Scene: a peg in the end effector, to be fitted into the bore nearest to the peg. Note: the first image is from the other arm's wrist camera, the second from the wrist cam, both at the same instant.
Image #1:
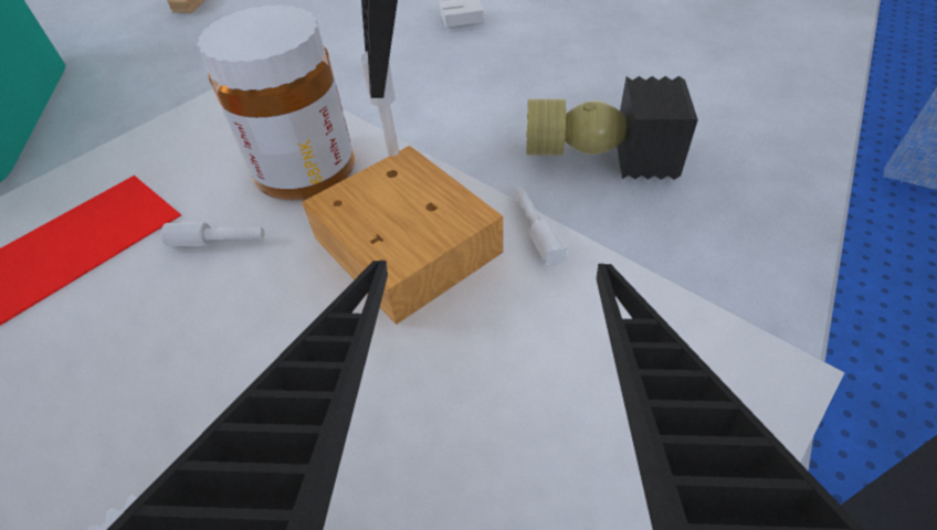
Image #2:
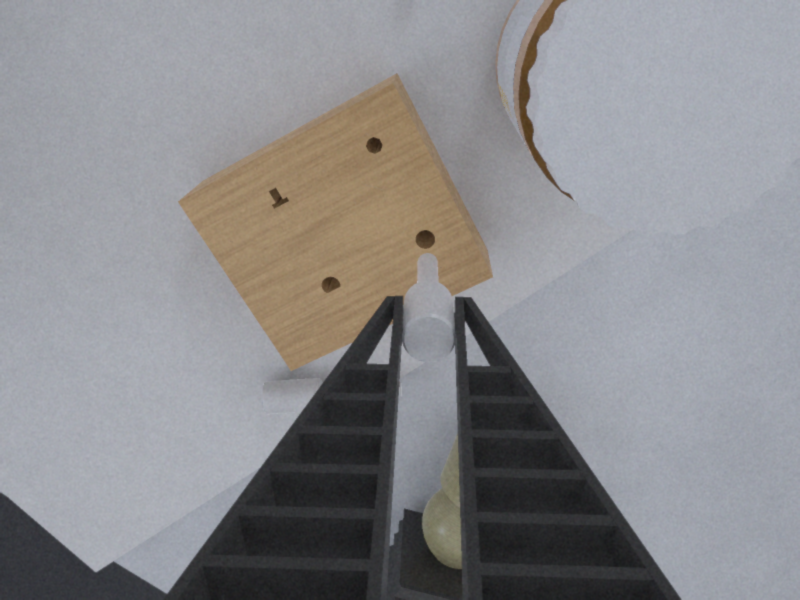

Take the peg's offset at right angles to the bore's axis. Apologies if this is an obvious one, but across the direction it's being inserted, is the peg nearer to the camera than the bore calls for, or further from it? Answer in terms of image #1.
further
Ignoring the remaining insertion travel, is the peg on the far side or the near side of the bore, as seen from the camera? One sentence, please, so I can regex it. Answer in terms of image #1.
It is on the far side.
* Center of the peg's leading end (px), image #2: (427, 262)
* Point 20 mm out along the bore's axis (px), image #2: (424, 267)
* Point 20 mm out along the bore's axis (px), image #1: (384, 135)
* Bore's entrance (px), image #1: (392, 173)
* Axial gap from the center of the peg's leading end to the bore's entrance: 10 mm
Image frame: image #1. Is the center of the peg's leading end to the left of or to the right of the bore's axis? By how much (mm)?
2 mm right
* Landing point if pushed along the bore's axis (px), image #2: (427, 248)
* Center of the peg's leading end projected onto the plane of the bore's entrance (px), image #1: (397, 171)
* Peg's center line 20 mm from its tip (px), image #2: (428, 293)
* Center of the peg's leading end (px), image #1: (393, 152)
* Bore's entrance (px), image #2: (425, 239)
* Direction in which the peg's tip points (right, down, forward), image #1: [0.07, 0.66, 0.75]
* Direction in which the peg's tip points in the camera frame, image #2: [0.03, -0.39, 0.92]
